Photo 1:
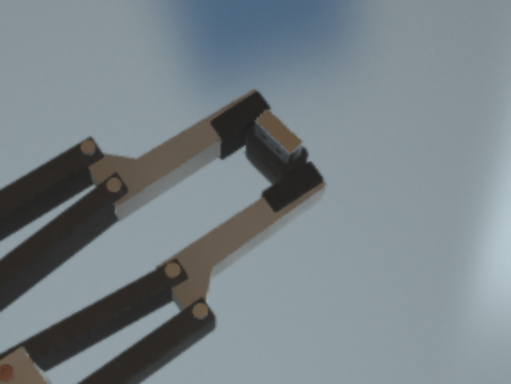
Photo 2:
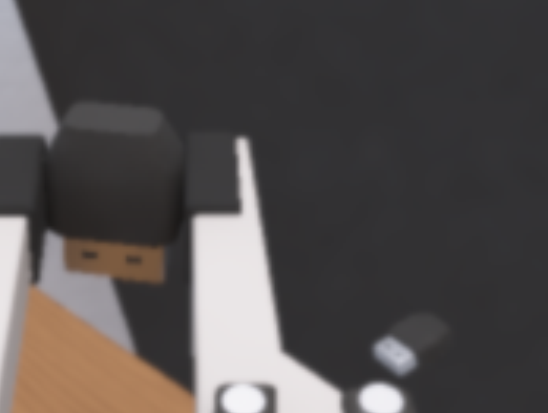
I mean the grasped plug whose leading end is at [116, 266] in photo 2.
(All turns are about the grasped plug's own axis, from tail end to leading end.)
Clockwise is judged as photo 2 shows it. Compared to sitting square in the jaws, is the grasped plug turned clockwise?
Yes

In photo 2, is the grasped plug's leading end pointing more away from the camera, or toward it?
Away

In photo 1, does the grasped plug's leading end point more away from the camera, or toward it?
Toward

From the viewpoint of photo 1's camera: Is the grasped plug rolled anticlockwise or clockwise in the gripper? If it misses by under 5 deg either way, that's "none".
Anticlockwise

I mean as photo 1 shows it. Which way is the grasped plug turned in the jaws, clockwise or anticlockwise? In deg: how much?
Anticlockwise, 10 deg

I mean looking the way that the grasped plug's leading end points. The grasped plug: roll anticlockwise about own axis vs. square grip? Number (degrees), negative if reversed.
-10
